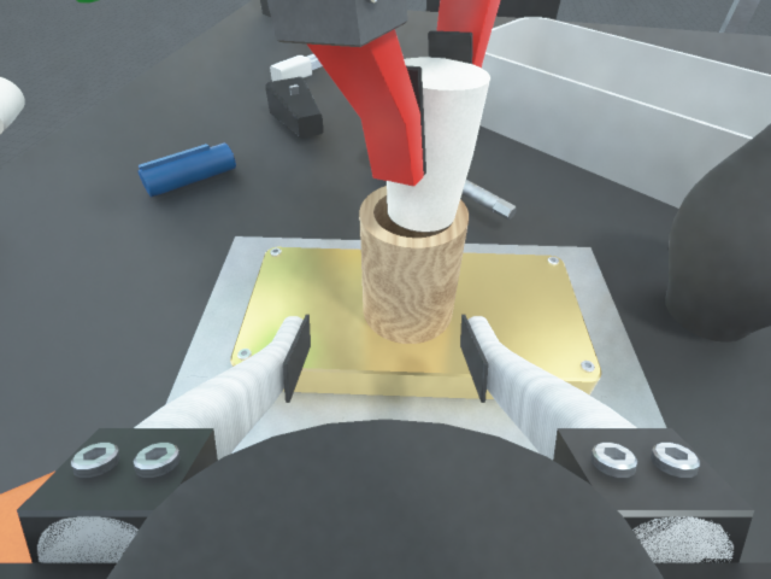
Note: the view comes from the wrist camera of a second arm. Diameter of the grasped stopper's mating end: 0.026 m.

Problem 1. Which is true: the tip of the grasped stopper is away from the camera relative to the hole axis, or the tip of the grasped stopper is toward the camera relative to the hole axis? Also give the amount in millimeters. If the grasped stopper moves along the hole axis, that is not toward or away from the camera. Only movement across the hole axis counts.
Toward, 1.3 mm
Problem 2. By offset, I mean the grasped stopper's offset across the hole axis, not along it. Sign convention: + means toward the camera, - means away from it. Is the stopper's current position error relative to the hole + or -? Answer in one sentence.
The error is +.
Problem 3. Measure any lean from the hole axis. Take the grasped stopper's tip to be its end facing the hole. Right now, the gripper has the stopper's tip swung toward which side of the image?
Left
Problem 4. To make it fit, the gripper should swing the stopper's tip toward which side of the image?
Right
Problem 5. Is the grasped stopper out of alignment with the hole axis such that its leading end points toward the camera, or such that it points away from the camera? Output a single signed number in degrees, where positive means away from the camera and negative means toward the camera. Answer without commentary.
-4
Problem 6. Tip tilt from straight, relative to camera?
4° toward the camera.
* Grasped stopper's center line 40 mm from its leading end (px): (436, 85)
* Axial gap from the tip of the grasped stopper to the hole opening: 1.1 mm
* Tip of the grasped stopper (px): (421, 212)
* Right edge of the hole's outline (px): (454, 214)
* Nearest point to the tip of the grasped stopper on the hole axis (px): (414, 209)
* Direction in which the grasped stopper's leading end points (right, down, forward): [-0.05, 0.75, 0.66]
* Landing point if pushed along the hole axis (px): (421, 215)
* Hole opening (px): (414, 212)
